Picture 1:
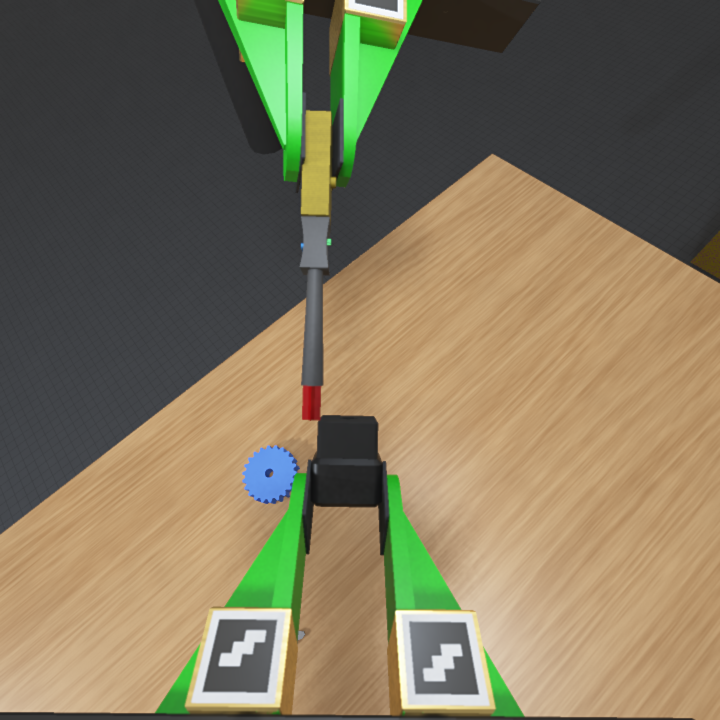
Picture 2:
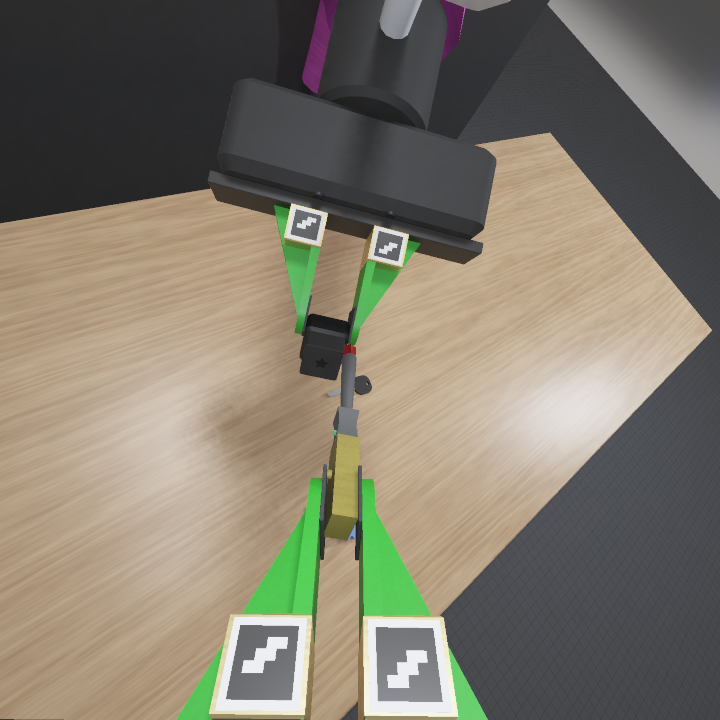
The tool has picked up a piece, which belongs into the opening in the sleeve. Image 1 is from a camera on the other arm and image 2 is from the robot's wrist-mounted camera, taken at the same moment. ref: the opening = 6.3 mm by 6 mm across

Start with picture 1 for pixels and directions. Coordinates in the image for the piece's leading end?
[311, 419]

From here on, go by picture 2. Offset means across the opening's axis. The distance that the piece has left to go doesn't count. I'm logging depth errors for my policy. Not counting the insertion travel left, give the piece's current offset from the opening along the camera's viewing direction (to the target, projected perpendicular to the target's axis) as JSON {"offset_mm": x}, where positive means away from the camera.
{"offset_mm": -11}

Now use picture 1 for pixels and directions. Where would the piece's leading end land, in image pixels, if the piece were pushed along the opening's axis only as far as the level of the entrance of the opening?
[311, 422]

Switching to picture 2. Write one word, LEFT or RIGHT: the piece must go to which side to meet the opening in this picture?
LEFT

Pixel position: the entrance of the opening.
[321, 363]

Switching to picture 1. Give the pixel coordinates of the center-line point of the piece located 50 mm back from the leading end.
[316, 239]

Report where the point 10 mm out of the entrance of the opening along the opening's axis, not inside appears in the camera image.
[348, 385]

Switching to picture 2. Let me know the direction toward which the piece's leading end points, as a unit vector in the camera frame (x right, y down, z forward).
[0.02, -0.62, 0.78]

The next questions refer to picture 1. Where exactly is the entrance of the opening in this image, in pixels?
[348, 418]

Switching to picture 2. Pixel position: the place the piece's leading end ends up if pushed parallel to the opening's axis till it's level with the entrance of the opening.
[349, 346]

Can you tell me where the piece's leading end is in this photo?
[349, 347]

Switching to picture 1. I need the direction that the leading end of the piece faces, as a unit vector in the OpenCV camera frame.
[-0.02, 1.00, -0.03]

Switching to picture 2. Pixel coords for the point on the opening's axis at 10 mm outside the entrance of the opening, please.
[319, 378]

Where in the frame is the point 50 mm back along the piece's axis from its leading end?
[345, 436]

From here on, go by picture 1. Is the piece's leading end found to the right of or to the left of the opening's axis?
Left

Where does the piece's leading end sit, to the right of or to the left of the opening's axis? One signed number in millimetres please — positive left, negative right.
+11
